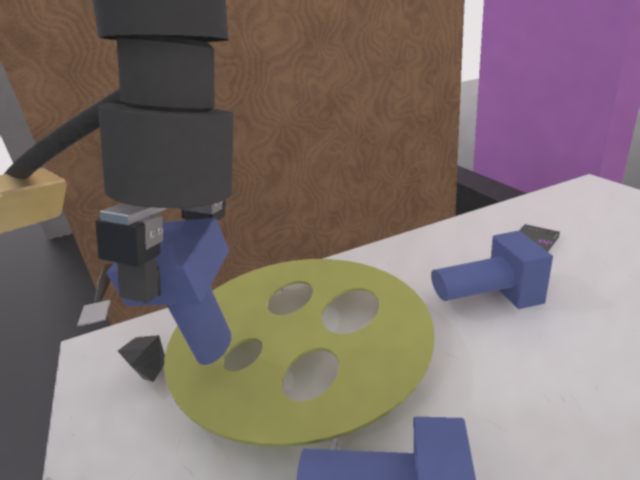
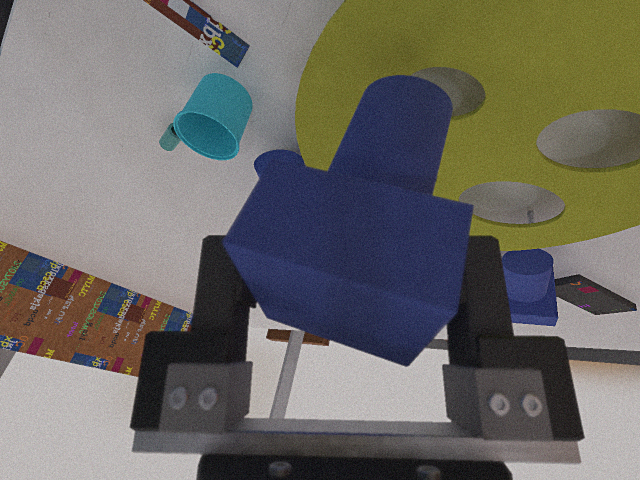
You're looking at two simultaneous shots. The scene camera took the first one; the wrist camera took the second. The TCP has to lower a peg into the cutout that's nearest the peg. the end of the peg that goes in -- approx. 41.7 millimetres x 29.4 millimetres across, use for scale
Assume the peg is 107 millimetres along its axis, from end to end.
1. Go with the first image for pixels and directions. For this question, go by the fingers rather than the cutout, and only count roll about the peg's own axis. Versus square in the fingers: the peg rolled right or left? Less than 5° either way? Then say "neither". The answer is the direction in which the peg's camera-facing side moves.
neither

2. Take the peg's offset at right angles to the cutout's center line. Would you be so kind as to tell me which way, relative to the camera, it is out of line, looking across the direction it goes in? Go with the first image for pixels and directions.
Toward the camera

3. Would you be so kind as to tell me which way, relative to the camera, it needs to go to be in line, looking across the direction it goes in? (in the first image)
Away from the camera

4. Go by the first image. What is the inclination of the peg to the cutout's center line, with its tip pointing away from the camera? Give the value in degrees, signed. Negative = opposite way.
4

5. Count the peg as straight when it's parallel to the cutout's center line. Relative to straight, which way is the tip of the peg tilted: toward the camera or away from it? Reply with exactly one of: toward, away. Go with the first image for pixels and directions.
away

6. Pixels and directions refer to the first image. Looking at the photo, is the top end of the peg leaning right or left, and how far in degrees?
Left, 7°

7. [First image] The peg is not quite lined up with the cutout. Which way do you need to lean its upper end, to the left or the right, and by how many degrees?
To the right, 7°

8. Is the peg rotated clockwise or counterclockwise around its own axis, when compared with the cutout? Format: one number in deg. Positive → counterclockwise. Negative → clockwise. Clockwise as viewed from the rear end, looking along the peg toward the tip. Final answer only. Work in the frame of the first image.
14

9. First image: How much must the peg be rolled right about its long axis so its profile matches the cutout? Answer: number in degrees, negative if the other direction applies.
-14
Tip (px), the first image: (213, 344)
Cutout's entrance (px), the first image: (242, 353)
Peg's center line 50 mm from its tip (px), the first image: (192, 301)
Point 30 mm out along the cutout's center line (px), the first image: (236, 327)
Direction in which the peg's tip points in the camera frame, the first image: [0.20, 0.80, 0.56]
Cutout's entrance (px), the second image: (442, 95)
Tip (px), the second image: (405, 105)
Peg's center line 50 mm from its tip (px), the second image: (378, 184)
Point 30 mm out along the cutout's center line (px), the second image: (439, 137)
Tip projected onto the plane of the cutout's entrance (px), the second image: (411, 68)
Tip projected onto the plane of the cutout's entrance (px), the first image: (220, 368)

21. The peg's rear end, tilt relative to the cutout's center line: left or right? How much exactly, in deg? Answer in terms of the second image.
Left, 7°
